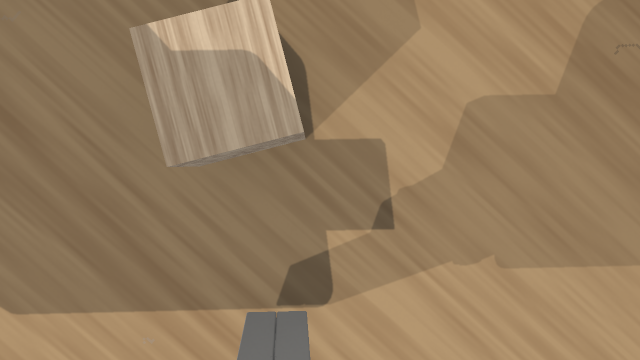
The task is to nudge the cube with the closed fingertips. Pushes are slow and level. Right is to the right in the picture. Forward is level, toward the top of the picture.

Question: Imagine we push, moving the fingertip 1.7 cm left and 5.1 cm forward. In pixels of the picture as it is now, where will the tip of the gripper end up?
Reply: [212, 137]

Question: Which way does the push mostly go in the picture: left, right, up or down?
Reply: up

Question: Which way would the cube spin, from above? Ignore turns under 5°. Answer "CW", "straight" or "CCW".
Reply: CW
